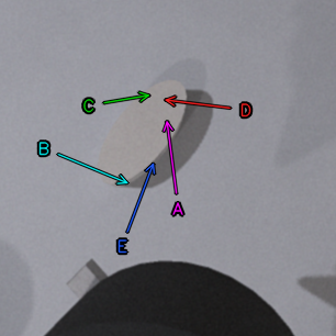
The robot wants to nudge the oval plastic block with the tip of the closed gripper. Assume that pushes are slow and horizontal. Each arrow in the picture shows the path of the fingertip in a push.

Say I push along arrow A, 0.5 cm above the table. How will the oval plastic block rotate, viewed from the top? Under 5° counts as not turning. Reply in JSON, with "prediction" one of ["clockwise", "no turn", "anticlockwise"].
{"prediction": "anticlockwise"}
